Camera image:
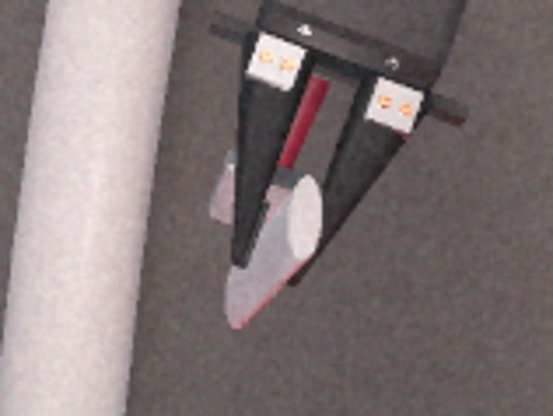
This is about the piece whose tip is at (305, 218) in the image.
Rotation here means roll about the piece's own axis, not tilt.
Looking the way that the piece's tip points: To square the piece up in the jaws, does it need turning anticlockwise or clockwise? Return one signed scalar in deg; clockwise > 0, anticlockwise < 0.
-15
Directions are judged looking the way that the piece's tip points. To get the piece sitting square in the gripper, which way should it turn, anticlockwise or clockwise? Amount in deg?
Anticlockwise, 15 degrees
